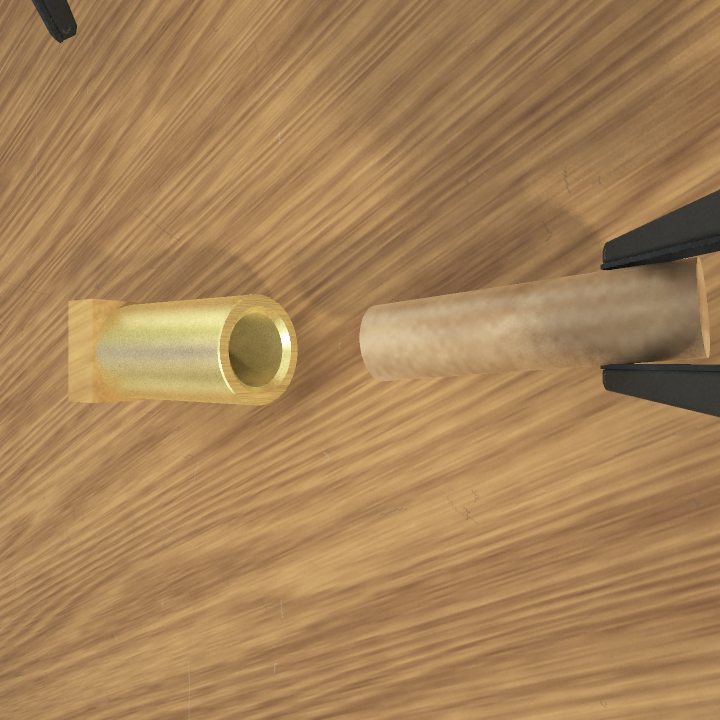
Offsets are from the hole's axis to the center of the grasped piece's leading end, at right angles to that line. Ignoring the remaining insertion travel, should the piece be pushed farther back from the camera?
Yes.
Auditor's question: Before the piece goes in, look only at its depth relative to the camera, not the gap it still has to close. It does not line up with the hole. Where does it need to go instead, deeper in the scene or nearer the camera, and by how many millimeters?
Deeper in the scene, 2 mm
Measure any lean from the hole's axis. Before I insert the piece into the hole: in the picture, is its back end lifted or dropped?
Lifted
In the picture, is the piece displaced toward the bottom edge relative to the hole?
No
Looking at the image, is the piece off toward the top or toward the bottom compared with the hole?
It's off toward the top of the image.
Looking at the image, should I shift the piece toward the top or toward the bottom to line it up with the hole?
Shift it toward the bottom of the image.
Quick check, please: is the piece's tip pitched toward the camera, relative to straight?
Yes
